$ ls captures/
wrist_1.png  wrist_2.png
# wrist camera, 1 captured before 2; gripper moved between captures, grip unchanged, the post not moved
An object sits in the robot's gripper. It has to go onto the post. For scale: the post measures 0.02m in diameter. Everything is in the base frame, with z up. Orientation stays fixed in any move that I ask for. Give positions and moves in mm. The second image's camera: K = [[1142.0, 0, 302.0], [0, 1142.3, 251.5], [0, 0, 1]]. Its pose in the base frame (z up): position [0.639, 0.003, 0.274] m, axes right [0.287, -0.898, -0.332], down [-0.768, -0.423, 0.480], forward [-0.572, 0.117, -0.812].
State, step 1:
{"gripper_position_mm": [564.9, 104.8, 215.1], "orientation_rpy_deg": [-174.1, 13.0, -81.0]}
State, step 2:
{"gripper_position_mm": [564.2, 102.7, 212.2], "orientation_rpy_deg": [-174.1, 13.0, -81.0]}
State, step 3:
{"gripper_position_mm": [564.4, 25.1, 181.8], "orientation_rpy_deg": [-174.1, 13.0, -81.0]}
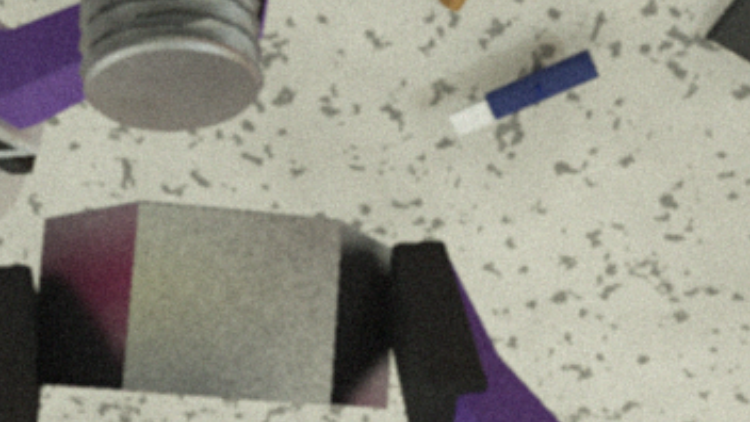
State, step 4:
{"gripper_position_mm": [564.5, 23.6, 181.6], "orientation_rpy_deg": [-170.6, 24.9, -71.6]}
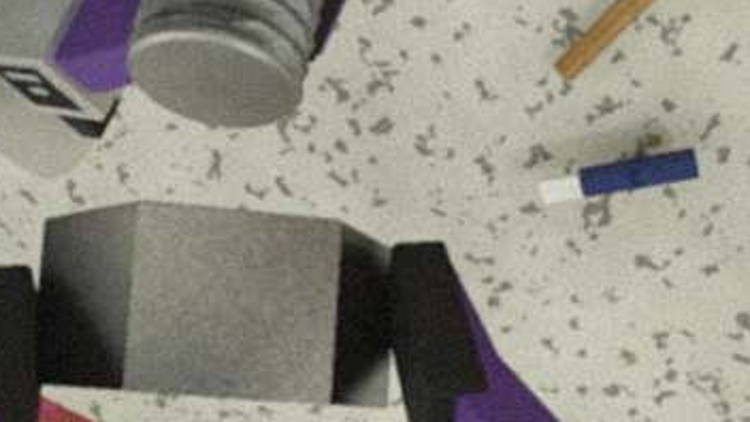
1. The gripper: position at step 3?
[564.4, 25.1, 181.8]
